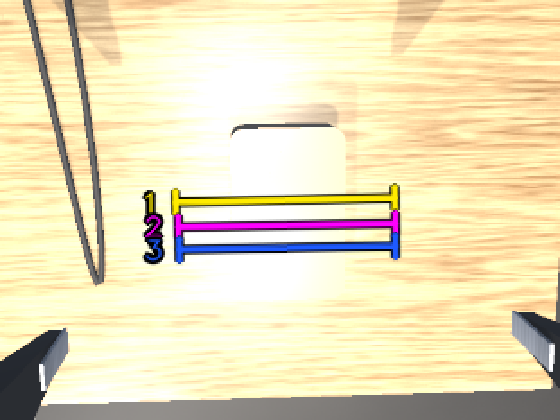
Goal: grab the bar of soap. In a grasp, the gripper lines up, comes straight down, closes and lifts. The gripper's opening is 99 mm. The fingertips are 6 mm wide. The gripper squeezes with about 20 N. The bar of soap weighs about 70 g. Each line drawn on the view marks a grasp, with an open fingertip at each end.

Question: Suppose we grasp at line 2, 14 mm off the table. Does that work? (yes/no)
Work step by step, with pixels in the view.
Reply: Open fingertips: (178, 226) and (395, 223)
Way in: clear.
The fingers overlap it by 9 mm from their tips.
Width at the pads: 49 mm
Once gripped, the pads press on it head-on.
Weight: about 70 g
Center of mass: (286, 209), 7 mm horizontally from the middle of where it's gripped
The pads can hold that.
Answer: yes
